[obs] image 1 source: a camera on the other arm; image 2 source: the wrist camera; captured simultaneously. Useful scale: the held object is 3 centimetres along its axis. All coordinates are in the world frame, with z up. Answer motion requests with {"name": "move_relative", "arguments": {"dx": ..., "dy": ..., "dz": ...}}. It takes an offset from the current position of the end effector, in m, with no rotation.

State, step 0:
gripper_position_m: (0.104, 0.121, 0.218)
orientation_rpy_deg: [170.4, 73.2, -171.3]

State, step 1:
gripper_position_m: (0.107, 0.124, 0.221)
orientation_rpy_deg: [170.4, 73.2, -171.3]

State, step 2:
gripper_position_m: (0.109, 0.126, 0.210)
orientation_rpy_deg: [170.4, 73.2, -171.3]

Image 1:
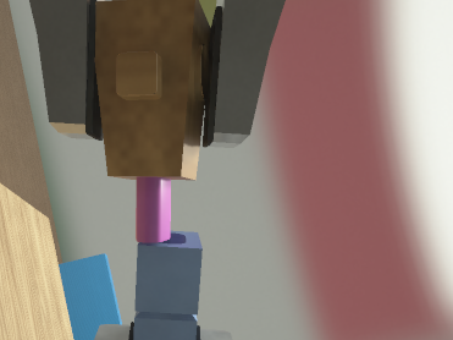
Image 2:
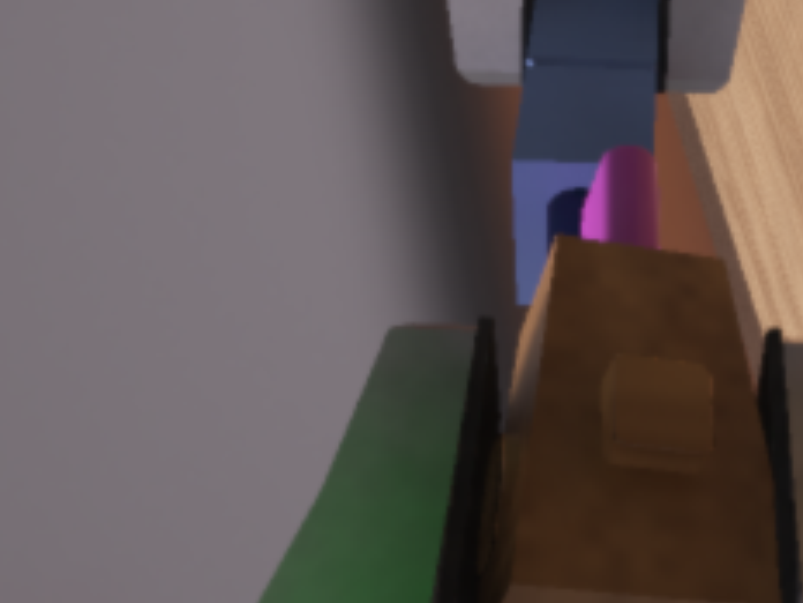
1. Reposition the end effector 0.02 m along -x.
{"name": "move_relative", "arguments": {"dx": -0.020, "dy": 0.000, "dz": 0.000}}
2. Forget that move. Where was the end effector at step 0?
(0.104, 0.121, 0.218)
